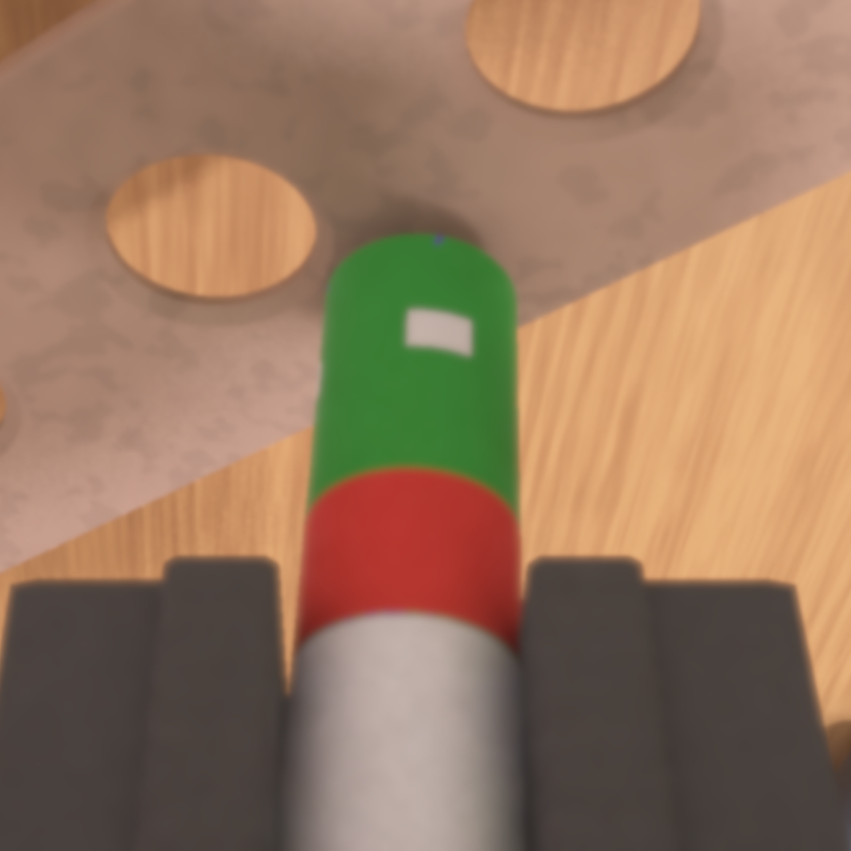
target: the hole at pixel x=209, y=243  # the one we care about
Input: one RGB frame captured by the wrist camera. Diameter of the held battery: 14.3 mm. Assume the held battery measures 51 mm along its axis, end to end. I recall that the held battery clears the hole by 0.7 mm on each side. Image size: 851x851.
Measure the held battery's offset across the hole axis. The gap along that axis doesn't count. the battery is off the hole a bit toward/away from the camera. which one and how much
away, 3 mm

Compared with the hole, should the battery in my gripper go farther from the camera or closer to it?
It should go closer to the camera.

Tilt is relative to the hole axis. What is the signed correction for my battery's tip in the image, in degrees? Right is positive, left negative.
-3°

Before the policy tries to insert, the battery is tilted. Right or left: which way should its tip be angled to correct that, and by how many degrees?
Left, 3 degrees
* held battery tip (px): (421, 300)
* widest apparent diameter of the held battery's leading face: 191 px
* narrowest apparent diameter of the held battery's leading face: 134 px
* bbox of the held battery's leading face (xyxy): [326, 230, 516, 364]
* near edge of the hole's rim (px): (207, 164)
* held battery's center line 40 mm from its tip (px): (402, 784)
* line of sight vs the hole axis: 45°
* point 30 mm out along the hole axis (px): (180, 581)
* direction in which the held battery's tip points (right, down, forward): [0.05, -0.71, 0.70]
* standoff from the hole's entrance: 2 mm
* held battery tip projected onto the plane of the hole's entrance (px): (420, 276)
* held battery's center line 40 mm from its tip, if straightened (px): (436, 792)
